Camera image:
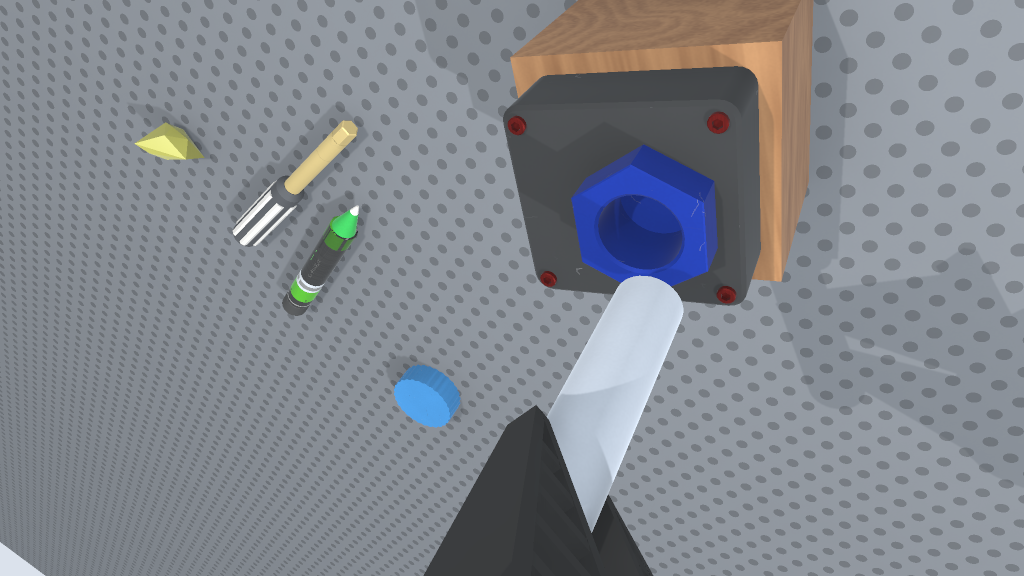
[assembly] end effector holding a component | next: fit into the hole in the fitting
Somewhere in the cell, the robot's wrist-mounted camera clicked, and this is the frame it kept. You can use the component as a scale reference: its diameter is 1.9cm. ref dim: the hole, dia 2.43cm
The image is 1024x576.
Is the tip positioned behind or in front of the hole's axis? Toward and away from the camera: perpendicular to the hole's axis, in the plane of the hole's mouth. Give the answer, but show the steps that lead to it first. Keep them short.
Tip at (648, 304), hole at (638, 235)
Gap along the axis ≈ 15.1 mm
Pushed straight in, it lands at (663, 273)
Its miss has a component of 23.2 px away from the viewer
Scale that way ≈ 2.85 px/mm
Offset = 23.2 / 2.85 = 8.1 mm
Final answer: Behind
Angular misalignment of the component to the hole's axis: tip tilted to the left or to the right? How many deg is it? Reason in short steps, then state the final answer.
Tip at (648, 304)
50 mm back along its center line: (584, 436)
If it were straight, that would be at (584, 436)
The difference has a component of 0.0 px to the right
At about 4.57 px/mm, that's 0.0 / 4.57 = 0.0 mm
Its tail end leans asin(0.0 / 50) = 0° that way
Final answer: 0°
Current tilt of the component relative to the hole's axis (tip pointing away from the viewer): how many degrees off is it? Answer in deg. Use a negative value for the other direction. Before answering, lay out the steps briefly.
Tip at (648, 304)
50 mm back along its center line: (584, 436)
If it were straight, that would be at (584, 436)
The difference has a component of 0.0 px away from the viewer
At about 2.8 px/mm, that's 0.0 / 2.8 = 0.0 mm
Its tail end leans asin(0.0 / 50) = 0° that way
Final answer: 0
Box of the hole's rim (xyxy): [597, 196, 681, 271]
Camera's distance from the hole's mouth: 21.0 cm
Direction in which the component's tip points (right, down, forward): [0.41, -0.57, 0.71]
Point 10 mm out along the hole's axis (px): (627, 254)
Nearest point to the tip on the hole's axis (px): (621, 264)
